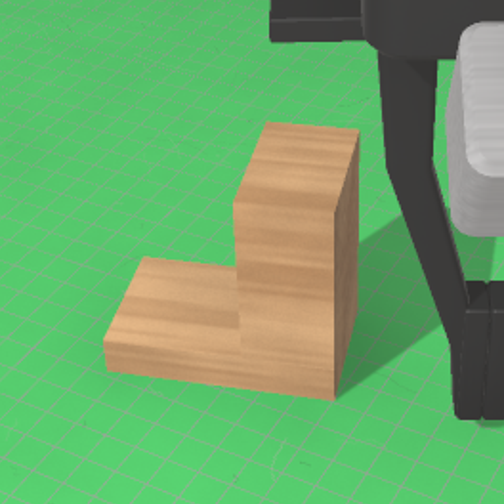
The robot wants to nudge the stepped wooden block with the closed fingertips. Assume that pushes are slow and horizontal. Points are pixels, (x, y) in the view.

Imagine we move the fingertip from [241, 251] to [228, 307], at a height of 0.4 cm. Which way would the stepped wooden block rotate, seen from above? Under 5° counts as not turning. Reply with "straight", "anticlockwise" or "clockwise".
anticlockwise
